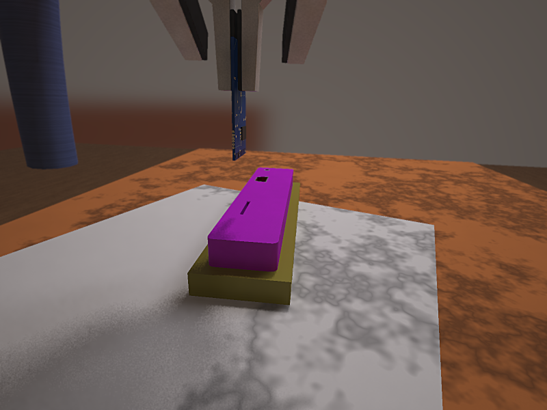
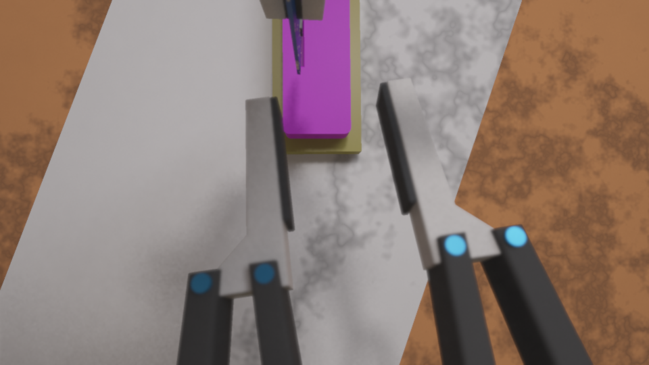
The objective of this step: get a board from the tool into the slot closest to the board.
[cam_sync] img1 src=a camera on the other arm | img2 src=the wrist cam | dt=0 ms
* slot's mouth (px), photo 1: (244,207)
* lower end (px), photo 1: (239,156)
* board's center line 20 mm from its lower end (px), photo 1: (239,123)
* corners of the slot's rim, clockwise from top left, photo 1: (247,201), (249,201), (242,214), (239,213)
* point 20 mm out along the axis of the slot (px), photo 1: (244,180)
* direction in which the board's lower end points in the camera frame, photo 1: [-0.03, 0.95, 0.32]
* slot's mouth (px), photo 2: (301,43)
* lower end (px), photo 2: (299,46)
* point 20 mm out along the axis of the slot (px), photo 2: (300,27)
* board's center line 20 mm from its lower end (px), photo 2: (297,27)
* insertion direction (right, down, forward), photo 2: [-0.03, 0.03, 1.00]
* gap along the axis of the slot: 40 mm
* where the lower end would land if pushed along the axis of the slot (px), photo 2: (302,75)
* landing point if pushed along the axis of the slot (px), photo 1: (240,217)
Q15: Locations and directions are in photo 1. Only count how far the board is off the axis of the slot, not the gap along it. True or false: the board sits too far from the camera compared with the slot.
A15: False
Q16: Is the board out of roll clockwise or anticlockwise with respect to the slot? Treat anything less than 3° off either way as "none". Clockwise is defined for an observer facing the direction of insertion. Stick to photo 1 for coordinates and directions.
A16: none
